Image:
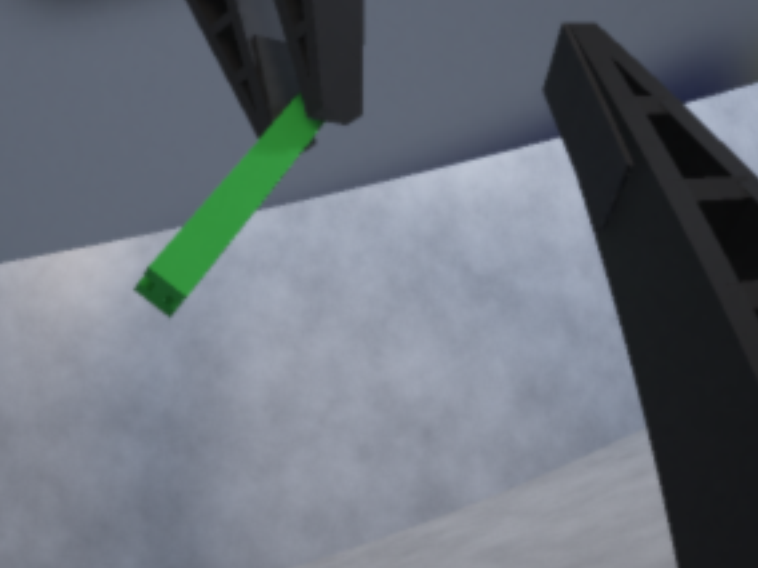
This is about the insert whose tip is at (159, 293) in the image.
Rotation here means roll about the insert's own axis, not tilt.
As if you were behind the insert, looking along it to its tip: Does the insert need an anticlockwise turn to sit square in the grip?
Yes
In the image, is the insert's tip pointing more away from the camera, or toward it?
Toward
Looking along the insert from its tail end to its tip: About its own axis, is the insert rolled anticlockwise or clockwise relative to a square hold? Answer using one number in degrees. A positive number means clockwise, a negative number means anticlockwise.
17
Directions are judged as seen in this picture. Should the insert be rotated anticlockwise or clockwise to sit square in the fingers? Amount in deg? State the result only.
17° clockwise
